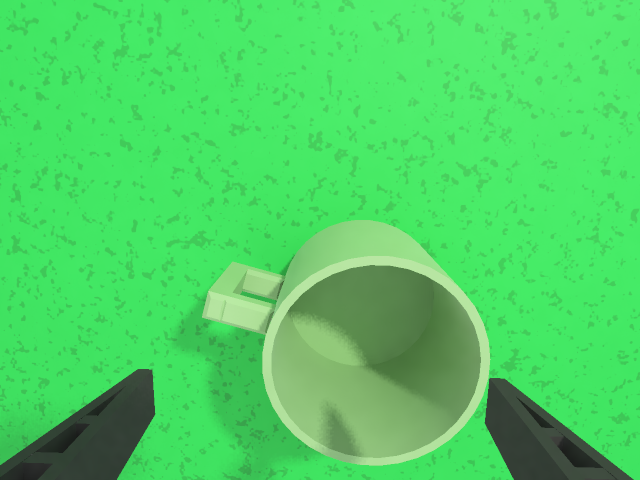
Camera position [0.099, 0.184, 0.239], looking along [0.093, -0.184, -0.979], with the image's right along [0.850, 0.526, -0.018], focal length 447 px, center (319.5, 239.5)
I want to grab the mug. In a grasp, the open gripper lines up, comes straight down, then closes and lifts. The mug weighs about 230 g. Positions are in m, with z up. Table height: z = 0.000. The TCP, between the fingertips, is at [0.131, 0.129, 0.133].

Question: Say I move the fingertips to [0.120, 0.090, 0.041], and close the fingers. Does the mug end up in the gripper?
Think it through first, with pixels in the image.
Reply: Open fingertips: [169, 340] and [351, 344]
Their height above the table: 0.041 m
Way in: clear.
The fingers overlap it by 0.040 m from their tips.
Width at the pads: 0.005 m
Once gripped, the pads press on it head-on.
Weight: about 230 g
Center of mass: [354, 316], 0.037 m horizontally from the middle of where it's gripped
The pads can hold that.
Answer: Yes.

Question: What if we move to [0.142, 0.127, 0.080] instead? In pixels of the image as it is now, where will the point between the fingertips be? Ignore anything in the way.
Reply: [343, 337]

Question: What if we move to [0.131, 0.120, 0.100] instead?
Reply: [307, 362]
